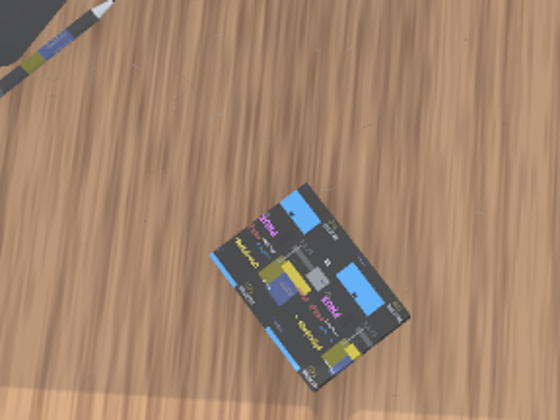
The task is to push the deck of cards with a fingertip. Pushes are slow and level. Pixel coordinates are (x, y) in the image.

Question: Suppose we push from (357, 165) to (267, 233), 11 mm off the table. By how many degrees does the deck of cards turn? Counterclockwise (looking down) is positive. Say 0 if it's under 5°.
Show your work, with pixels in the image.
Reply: In the image, it goes mostly left.
The center of mass is at (311, 286).
The push's line passes above the center of mass.
Pushing left, above the center of mass, turns it counterclockwise.
Answer: 29
